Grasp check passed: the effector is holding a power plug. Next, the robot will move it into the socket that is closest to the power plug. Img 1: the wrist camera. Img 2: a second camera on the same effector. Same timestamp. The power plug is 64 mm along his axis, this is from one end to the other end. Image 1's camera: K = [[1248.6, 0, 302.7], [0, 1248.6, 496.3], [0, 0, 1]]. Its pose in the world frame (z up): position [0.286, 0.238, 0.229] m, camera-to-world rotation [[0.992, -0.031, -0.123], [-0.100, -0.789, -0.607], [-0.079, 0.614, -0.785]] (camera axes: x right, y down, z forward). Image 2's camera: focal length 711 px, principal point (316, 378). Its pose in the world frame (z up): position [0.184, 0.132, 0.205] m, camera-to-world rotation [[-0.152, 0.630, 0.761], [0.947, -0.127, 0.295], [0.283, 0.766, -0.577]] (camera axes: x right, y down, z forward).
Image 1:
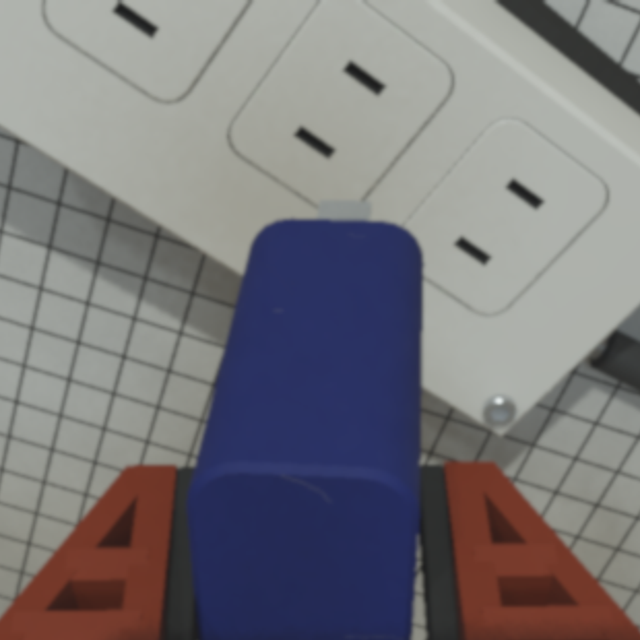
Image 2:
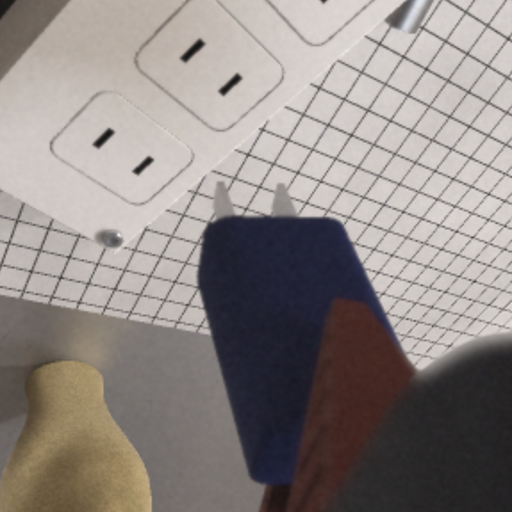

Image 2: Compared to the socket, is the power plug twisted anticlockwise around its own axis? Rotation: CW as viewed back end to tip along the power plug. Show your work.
Across its tip, its midline runs from (214, 193) to (280, 194)
Matched to the socket, that would run from (223, 175) to (270, 211)
So it's rolled about 36° anticlockwise
Answer: yes

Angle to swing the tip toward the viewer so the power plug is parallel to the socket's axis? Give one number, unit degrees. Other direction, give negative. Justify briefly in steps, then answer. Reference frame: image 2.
If it were straight, the power plug would be seen about 42° from end-on
It's seen about 39° from end-on
Its back end leans 42 - 39 = 3° toward the viewer, so its tip points away from the viewer
Answer: 3

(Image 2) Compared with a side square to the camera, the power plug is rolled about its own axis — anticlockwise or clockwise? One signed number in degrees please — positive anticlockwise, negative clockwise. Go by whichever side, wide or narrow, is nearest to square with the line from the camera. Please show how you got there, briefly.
Across its tip, its midline runs from (214, 193) to (280, 194)
Square to the camera, that would run from (215, 205) to (280, 182)
So it's rolled about 26° clockwise
Answer: -26
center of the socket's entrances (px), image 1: (339, 111)
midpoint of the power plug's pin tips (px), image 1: (345, 251)
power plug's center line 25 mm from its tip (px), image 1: (332, 357)
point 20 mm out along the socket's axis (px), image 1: (340, 170)
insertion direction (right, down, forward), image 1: [0.01, -0.65, 0.76]
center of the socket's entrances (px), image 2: (211, 68)
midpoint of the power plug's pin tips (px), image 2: (248, 194)
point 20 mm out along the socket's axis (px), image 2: (224, 118)
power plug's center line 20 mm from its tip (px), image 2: (271, 258)
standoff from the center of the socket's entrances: 44.9 mm
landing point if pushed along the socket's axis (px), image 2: (216, 69)
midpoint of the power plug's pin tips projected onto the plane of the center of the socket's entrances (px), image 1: (341, 103)
